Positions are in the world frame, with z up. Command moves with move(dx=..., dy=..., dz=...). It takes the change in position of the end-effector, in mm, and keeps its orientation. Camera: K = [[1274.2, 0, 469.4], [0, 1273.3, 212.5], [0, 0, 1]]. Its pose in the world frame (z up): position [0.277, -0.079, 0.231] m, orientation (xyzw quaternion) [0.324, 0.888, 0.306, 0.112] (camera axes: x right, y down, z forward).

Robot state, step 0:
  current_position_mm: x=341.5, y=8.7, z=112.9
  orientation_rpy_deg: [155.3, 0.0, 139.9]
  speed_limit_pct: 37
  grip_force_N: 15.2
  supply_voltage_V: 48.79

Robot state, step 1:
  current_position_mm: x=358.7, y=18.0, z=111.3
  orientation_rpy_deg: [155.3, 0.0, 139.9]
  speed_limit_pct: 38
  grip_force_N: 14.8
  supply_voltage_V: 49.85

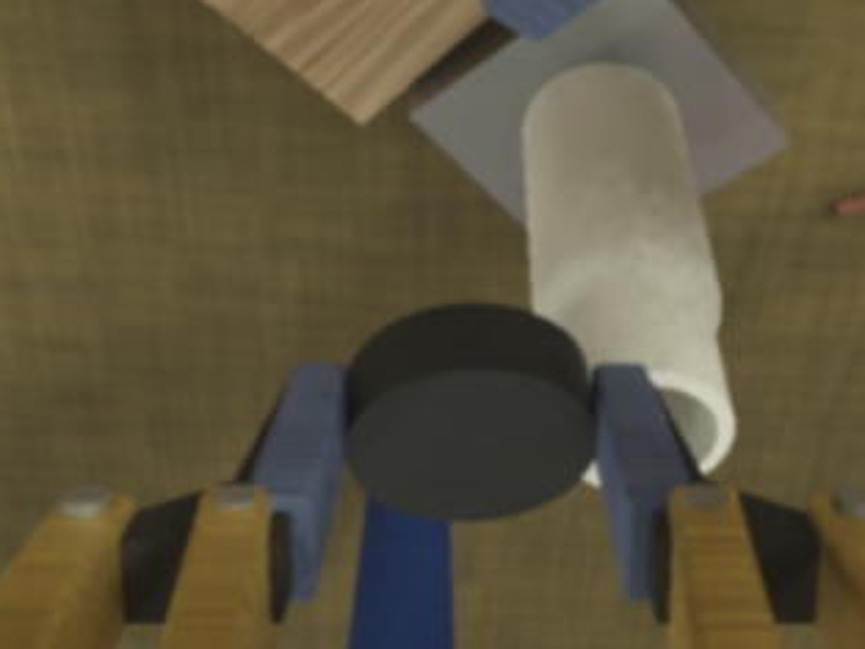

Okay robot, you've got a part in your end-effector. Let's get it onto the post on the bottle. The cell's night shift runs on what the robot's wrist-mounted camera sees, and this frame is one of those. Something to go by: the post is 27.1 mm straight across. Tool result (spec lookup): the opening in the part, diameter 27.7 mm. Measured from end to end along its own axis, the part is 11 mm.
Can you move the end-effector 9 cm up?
move(dx=0.0, dy=0.0, dz=90.0)
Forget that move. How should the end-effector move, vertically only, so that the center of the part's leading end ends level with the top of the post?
move(dx=0.0, dy=0.0, dz=-10.6)
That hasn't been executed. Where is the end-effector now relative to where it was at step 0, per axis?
x=17.2, y=9.3, z=-1.6
